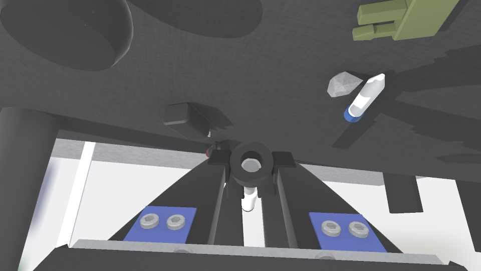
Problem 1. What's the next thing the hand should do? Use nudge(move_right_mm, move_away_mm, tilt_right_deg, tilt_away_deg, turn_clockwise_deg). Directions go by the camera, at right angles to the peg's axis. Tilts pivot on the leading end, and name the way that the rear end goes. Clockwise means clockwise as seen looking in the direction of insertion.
nudge(0.0, 0.0, 0, 0, 0)
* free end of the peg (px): (251, 167)
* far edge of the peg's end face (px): (251, 160)
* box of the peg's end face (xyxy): [243, 160, 258, 175]
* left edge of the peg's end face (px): (243, 167)
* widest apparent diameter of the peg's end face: 16 px
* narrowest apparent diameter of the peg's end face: 15 px
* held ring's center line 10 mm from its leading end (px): (251, 162)
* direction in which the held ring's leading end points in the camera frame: [0.02, 0.40, 0.92]
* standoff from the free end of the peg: 0.1 mm
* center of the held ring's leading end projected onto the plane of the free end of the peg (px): (251, 167)
